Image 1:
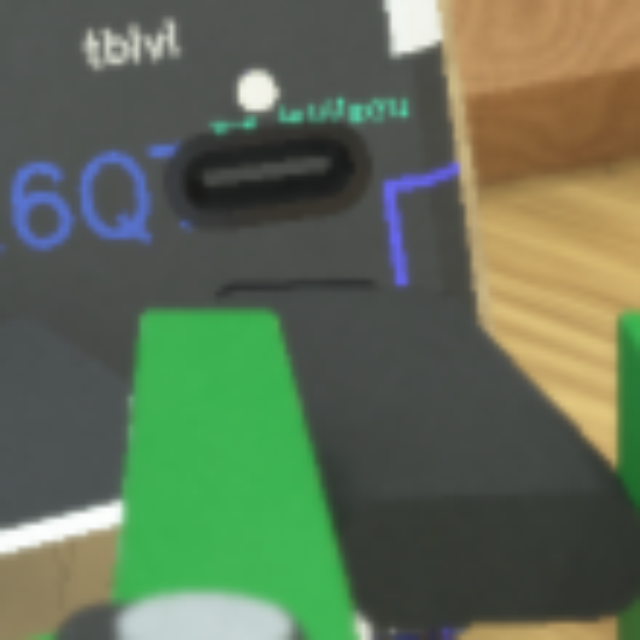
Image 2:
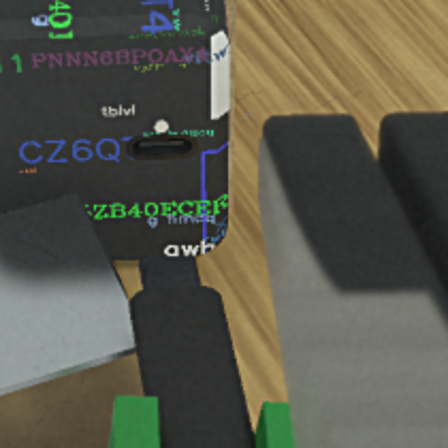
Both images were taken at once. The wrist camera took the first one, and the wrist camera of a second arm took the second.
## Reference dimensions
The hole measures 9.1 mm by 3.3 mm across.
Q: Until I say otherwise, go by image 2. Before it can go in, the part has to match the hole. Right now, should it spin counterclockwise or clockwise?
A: counterclockwise
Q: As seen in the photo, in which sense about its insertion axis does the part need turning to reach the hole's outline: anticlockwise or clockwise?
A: anticlockwise
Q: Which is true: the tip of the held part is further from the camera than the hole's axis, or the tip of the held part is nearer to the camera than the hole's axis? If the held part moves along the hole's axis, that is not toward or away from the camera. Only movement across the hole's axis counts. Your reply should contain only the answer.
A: Further
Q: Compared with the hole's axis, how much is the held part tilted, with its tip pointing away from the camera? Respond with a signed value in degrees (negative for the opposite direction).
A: 1
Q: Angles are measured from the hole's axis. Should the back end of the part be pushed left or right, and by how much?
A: Left, 7°
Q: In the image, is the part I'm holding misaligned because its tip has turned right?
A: No
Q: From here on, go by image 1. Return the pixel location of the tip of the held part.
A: (299, 306)
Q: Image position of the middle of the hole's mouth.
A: (267, 174)
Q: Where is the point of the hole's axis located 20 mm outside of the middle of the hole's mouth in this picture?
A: (292, 273)
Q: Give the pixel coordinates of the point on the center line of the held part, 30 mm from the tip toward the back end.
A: (445, 496)
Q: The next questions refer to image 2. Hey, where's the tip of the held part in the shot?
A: (166, 261)
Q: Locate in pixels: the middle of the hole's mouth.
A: (162, 147)
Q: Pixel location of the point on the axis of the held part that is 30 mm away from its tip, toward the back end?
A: (202, 436)
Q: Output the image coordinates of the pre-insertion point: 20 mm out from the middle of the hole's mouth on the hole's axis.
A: (165, 245)
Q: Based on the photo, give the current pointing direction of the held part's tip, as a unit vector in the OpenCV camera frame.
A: [-0.13, -0.70, 0.70]
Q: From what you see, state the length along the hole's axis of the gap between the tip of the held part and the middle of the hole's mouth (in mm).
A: 22.1 mm
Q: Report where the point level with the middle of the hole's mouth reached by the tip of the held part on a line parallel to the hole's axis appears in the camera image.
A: (162, 151)
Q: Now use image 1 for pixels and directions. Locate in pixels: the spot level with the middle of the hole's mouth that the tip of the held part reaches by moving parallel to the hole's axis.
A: (270, 192)
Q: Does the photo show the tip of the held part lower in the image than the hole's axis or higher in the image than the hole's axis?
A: Lower
